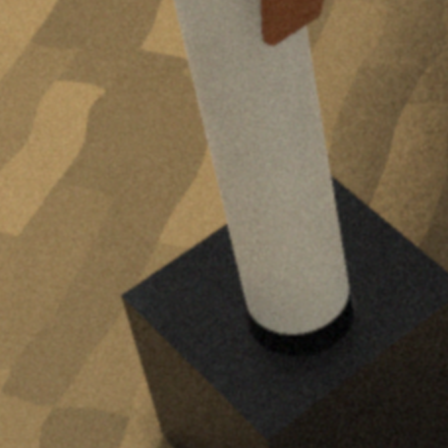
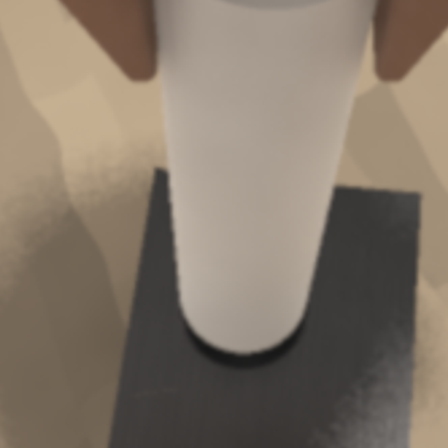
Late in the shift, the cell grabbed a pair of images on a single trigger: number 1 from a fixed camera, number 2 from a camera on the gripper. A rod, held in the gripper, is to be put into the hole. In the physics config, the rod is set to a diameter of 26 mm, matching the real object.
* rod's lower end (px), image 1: (297, 292)
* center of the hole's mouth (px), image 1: (301, 311)
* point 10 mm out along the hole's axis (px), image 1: (297, 287)
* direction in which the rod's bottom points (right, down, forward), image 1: [0.06, 0.67, 0.74]
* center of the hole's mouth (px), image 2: (244, 304)
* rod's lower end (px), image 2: (243, 291)
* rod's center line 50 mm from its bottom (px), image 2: (250, 186)
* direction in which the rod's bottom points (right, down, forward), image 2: [-0.04, 0.42, 0.91]
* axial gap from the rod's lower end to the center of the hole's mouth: 8 mm
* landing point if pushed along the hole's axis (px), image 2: (244, 304)
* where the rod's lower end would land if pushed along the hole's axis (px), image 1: (300, 311)
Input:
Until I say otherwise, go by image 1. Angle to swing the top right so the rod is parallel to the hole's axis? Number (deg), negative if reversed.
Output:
2
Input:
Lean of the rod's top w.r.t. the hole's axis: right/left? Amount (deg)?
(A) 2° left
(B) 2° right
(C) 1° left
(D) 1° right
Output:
A
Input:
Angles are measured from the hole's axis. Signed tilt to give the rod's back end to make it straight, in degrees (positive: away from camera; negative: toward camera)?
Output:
-2°
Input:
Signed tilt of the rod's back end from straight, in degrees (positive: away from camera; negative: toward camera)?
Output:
+2°
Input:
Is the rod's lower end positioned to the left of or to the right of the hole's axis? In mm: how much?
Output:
0 mm
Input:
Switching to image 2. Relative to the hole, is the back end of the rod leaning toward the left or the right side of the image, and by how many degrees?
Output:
Toward the right side, 2 degrees
